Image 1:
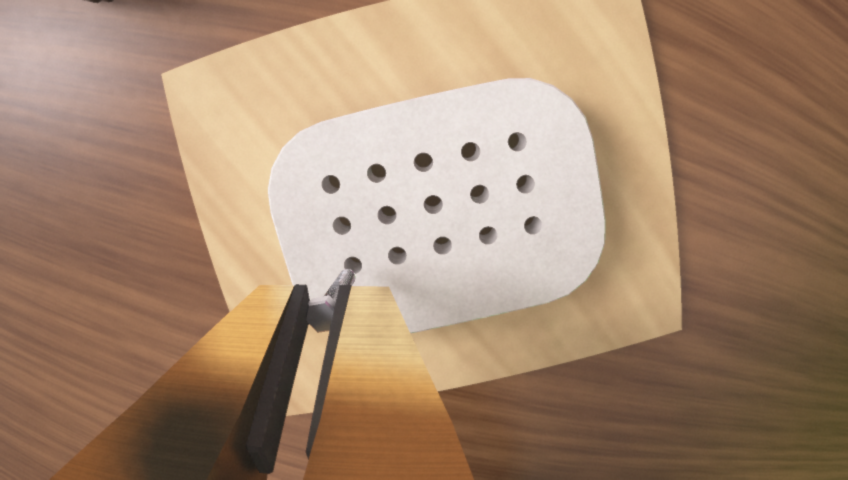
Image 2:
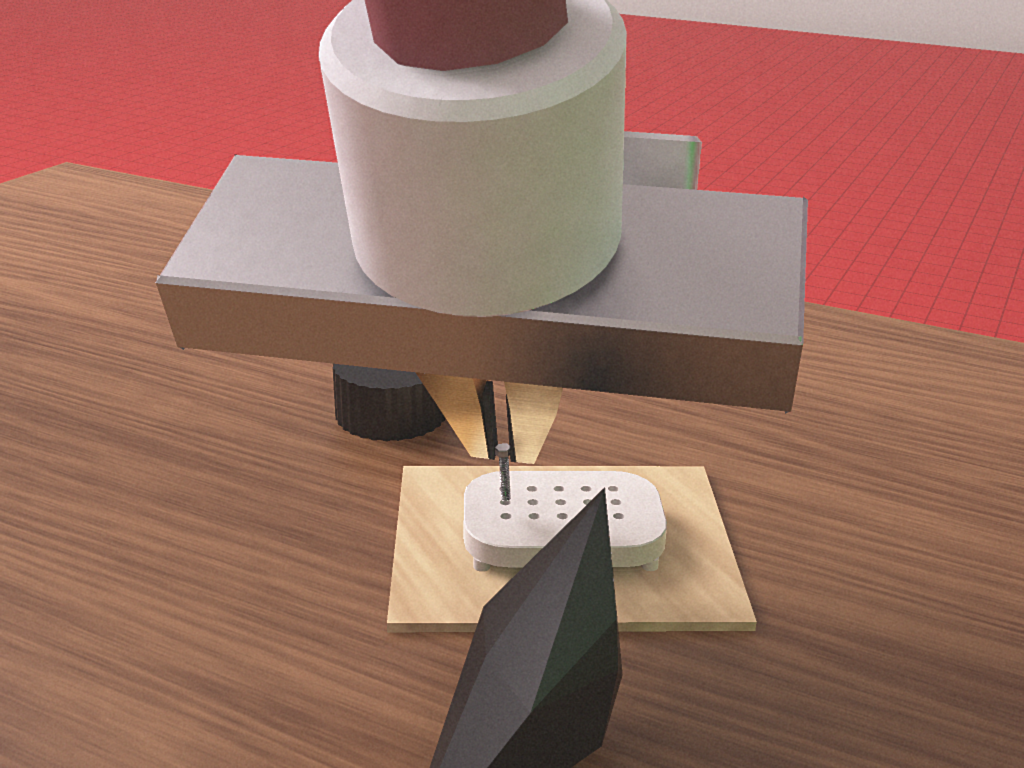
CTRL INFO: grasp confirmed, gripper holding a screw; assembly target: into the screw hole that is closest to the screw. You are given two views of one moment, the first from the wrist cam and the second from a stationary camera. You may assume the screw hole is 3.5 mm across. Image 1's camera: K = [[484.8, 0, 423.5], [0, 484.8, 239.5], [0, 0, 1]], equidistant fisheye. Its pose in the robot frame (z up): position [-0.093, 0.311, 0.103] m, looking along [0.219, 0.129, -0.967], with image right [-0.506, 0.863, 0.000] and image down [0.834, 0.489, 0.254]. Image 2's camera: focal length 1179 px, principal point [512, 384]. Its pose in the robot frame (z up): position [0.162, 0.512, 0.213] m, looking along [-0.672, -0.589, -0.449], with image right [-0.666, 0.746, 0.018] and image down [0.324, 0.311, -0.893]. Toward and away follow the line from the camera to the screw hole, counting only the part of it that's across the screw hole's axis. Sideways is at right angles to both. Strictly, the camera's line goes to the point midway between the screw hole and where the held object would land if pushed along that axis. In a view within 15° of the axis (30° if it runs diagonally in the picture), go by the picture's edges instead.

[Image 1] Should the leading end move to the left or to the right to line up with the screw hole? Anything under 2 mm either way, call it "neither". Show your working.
Leading end at [347, 276], screw hole at [352, 265]
Gap along the axis ≈ 6.2 mm
Pushed straight in, it lands at [352, 265]
Its miss has a component of 0.2 px to the left
Scale that way ≈ 5.37 px/mm
Offset = 0.2 / 5.37 = 0.0 mm
=> neither

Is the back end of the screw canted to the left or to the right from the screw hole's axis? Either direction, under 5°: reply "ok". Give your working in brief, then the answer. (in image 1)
Leading end at [347, 276]
10 mm back along its center line: [334, 297]
If it were straight, that would be at [338, 297]
The difference has a component of 3.7 px to the left
At about 6.45 px/mm, that's 3.7 / 6.45 = 0.6 mm
Its back end leans asin(0.6 / 10) = 3° that way, so its leading end points to the right
=> ok

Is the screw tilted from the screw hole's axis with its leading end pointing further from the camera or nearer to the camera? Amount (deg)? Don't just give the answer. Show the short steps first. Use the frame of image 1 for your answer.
Leading end at [347, 276]
10 mm back along its center line: [334, 297]
If it were straight, that would be at [338, 297]
The difference has a component of 1.6 px further from the camera
At about 5.88 px/mm, that's 1.6 / 5.88 = 0.3 mm
Its back end leans asin(0.3 / 10) = 2° that way, so its leading end points nearer to the camera
=> nearer, 2°
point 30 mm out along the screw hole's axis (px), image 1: [320, 336]
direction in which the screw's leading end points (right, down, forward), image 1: [0.06, -0.25, 0.97]
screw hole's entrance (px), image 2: [505, 516]
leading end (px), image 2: [506, 498]
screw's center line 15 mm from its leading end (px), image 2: [503, 455]
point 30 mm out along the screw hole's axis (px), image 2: [507, 428]
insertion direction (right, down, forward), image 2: [-0.02, 0.89, 0.45]
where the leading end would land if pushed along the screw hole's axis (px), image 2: [505, 516]

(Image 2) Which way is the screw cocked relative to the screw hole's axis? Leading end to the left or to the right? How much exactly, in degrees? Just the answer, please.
right, 4°
